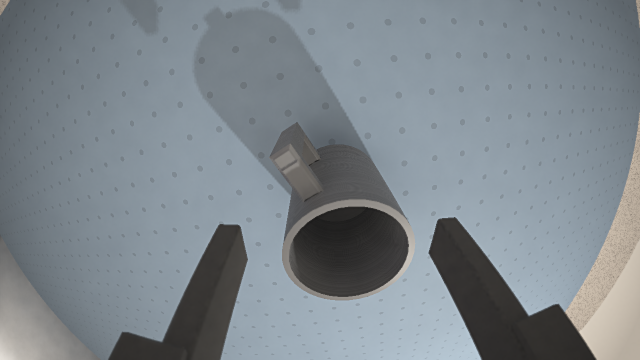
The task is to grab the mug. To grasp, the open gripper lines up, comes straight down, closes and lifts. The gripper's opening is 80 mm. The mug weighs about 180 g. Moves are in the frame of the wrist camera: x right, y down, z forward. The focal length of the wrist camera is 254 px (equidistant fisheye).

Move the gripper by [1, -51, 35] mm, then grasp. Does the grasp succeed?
Yes

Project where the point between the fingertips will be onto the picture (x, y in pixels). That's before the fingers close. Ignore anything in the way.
[337, 132]

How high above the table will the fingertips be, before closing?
44 mm

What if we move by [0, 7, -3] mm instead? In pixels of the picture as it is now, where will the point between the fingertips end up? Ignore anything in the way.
[341, 259]

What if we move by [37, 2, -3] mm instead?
[427, 243]
